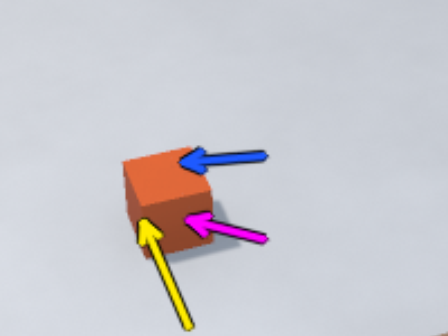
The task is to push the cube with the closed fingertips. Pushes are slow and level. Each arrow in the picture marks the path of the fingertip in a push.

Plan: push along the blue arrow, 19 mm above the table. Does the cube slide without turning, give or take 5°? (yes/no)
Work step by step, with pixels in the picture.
The push goes from (263, 156) to (183, 162).
In the picture, it goes mostly left.
The center of mass is at (168, 202). Projected to the push's height, it's at (167, 186).
The push's line passes above the center of mass.
Pushing left, above the center of mass, turns it counterclockwise.
Answer: no
